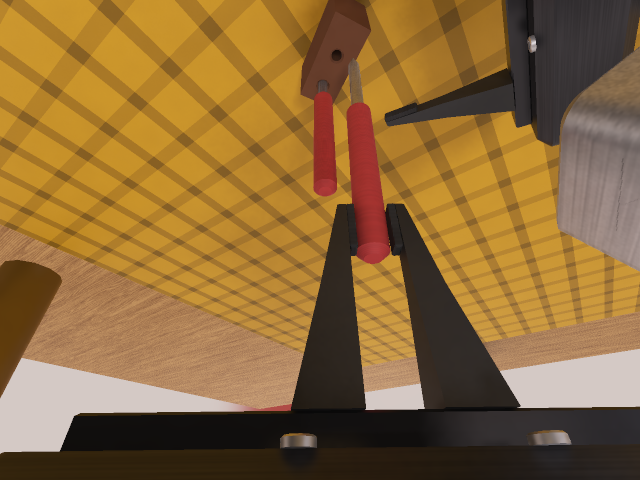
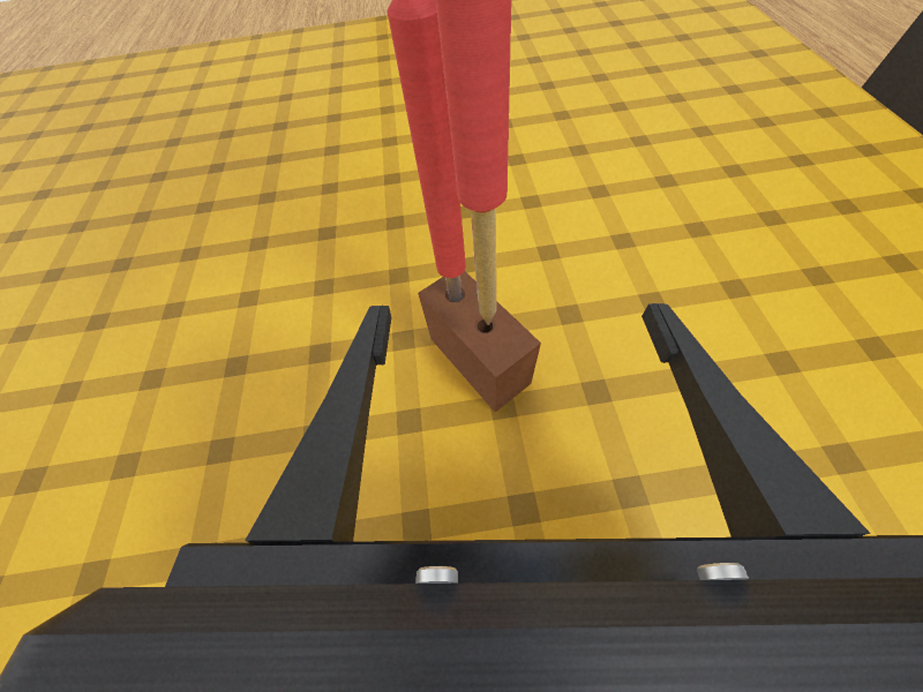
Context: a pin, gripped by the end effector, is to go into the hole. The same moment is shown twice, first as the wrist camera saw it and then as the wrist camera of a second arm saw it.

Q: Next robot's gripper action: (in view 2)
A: Move the pin 0.9 mm left and 7.7 mm away from the camera. Then push it straight in.
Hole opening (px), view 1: (336, 56)
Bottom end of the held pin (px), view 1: (352, 58)
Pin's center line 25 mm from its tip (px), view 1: (355, 89)
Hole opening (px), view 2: (485, 324)
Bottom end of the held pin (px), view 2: (488, 324)
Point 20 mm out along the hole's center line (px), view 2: (484, 285)
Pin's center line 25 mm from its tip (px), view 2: (485, 260)
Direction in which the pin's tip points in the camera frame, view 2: [0.09, 0.51, 0.86]
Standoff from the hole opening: 12.4 mm
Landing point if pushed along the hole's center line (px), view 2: (488, 345)
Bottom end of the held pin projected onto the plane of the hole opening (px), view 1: (351, 46)

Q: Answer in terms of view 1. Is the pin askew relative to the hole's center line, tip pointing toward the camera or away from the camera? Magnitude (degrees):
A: 1° toward

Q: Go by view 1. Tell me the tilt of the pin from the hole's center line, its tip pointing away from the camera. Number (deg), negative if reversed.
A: -1
